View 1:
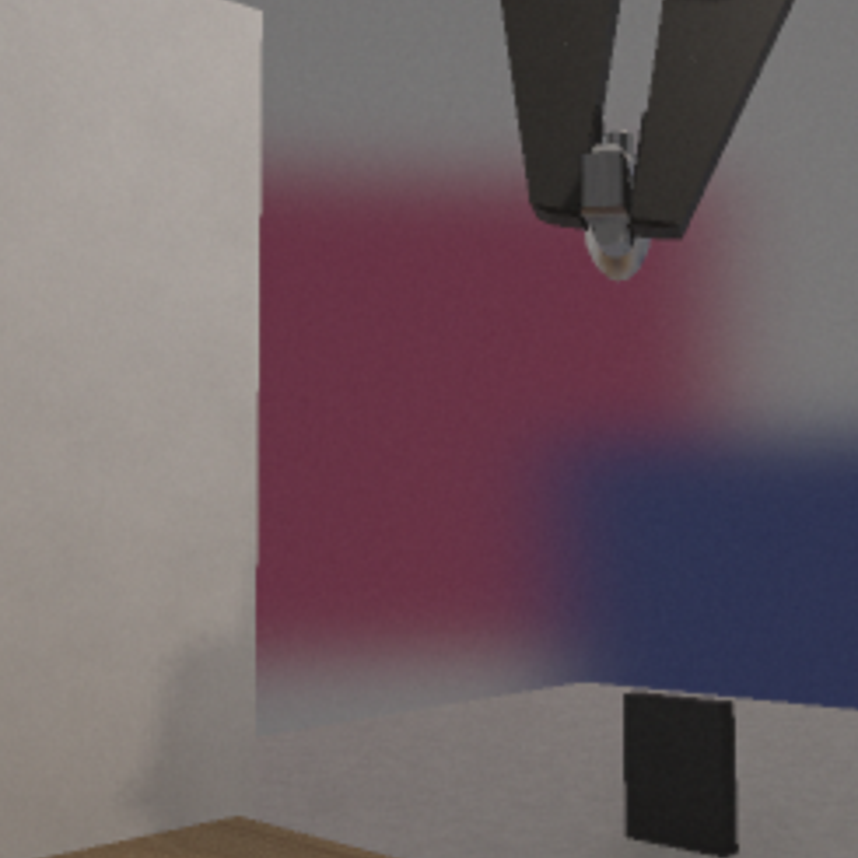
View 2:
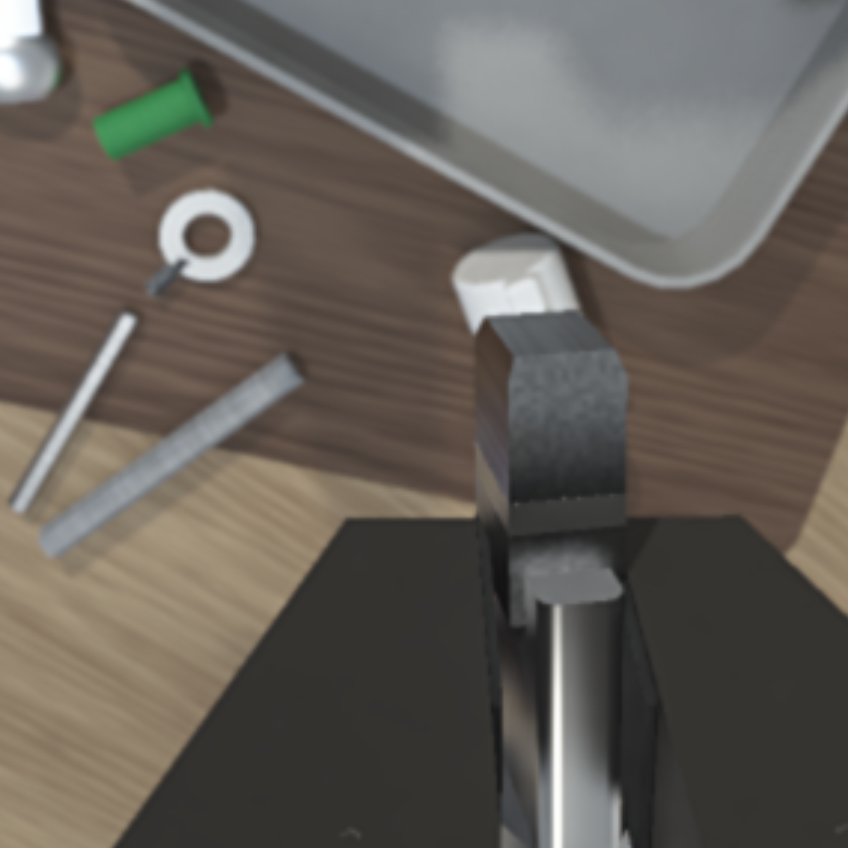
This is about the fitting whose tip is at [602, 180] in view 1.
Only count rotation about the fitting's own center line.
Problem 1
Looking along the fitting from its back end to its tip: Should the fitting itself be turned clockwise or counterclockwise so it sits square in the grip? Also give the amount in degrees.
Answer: Counterclockwise, 9°
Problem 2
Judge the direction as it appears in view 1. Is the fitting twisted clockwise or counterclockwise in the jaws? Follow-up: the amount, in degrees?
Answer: Counterclockwise, 9°
